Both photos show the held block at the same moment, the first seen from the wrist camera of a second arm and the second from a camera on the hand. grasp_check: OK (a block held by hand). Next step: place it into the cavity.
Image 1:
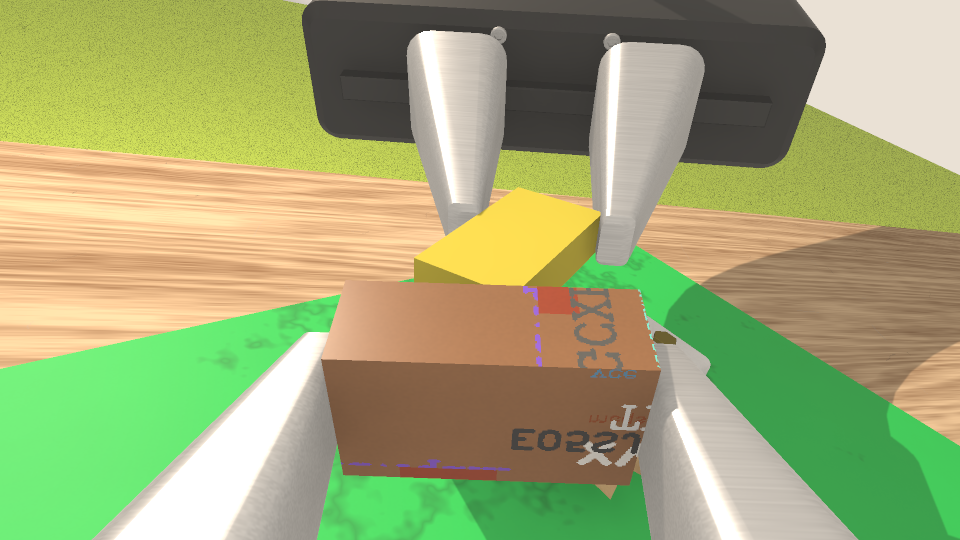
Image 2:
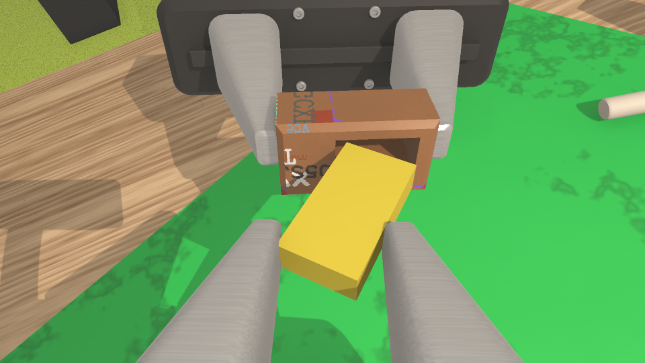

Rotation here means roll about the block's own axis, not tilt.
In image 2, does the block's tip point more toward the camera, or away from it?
away
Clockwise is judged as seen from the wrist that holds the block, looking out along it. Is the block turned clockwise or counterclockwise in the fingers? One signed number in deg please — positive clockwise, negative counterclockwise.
-1.2
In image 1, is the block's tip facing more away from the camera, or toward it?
toward
